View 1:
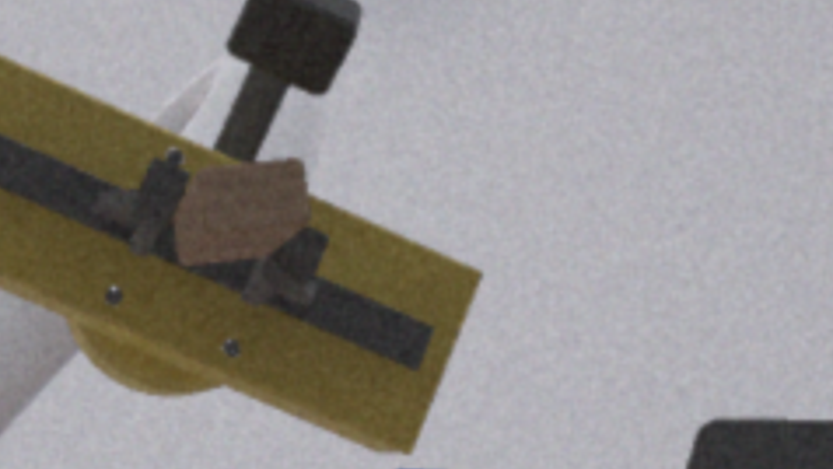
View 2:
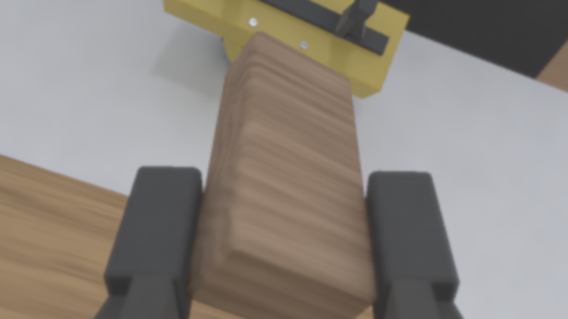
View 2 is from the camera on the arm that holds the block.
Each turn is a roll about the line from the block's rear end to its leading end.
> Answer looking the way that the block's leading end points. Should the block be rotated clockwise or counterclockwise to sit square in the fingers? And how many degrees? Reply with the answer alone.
31° counterclockwise

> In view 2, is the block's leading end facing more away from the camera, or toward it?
away

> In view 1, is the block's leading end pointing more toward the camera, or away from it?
toward
